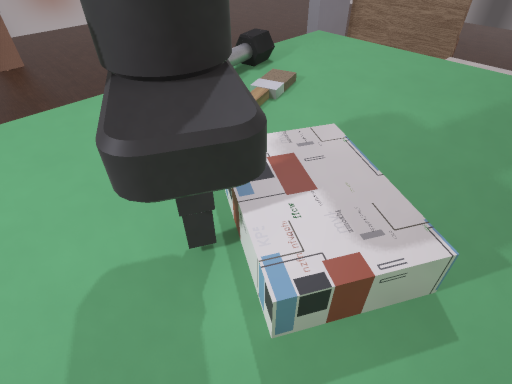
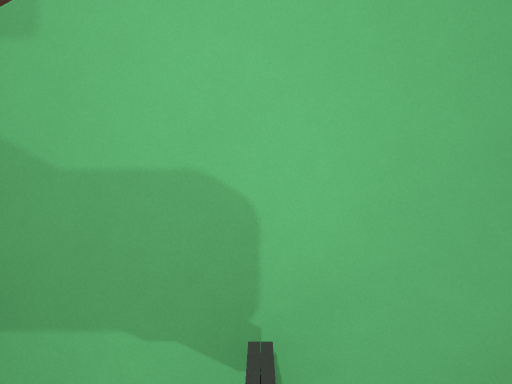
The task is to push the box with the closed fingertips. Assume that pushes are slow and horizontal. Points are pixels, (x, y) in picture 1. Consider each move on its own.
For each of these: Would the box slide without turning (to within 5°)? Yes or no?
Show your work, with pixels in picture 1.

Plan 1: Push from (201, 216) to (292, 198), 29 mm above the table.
Center of mass: (310, 205)
The line of the push goes through the center of mass.
That leaves almost no lever to turn it.
Answer: Yes

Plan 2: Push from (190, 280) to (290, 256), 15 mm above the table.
Center of mass: (310, 205)
Looking along the push, its line passes 37 mm right of the center of mass.
Pushing on the right turns it counterclockwise.
Answer: No
